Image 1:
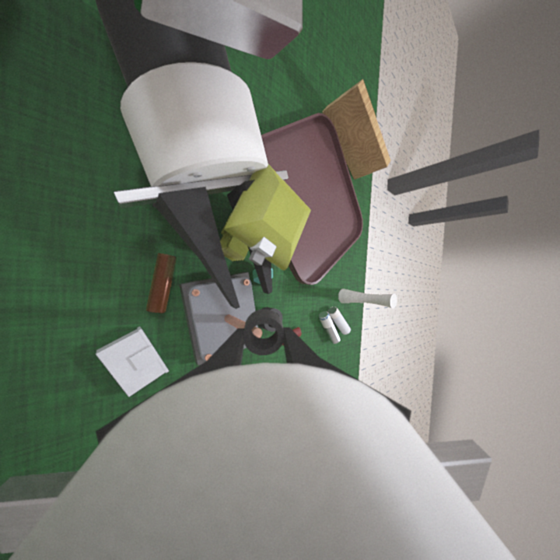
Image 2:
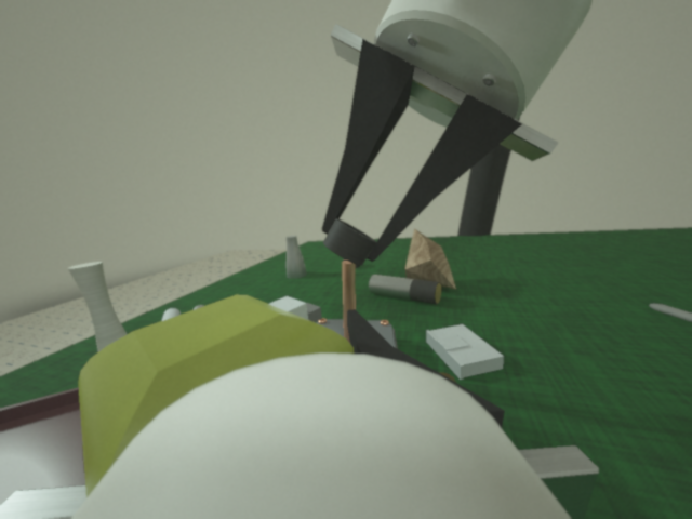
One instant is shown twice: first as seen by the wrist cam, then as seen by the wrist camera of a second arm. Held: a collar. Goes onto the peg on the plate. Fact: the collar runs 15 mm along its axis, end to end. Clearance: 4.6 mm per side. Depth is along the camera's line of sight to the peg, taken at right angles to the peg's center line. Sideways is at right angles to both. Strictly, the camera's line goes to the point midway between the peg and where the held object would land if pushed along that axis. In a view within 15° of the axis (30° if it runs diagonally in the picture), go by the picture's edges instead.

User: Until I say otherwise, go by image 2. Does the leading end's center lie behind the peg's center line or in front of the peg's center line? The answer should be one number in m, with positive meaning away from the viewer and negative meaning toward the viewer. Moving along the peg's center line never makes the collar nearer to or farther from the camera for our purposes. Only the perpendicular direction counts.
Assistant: -0.0056
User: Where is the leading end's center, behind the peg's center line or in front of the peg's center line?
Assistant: In front
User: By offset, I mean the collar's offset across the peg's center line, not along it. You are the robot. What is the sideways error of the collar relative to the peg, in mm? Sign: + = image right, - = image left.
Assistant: -3.0 mm
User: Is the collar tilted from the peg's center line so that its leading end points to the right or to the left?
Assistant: Left
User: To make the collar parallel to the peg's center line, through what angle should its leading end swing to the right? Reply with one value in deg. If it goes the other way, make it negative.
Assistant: +31
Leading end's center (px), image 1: x=263, y=326
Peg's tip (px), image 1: x=257, y=333
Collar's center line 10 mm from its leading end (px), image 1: x=263, y=333
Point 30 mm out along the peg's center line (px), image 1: x=282, y=347
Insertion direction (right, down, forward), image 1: [-0.58, -0.07, 0.81]
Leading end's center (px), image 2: x=342, y=253
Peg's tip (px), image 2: x=348, y=261
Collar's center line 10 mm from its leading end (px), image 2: x=352, y=237
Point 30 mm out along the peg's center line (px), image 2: x=347, y=207
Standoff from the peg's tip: 0.0063 m
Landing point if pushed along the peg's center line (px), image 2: x=343, y=264
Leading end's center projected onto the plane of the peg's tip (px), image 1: x=259, y=324
